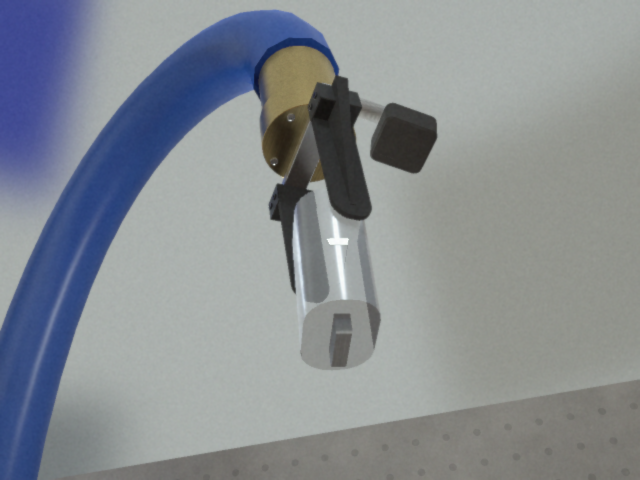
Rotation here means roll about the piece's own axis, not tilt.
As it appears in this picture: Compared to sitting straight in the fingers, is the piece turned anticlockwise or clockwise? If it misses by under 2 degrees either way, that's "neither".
anticlockwise

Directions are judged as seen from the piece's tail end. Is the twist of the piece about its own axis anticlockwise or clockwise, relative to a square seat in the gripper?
clockwise

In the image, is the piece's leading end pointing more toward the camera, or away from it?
toward

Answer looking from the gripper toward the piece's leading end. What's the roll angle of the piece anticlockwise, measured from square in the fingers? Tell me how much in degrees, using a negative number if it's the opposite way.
-17
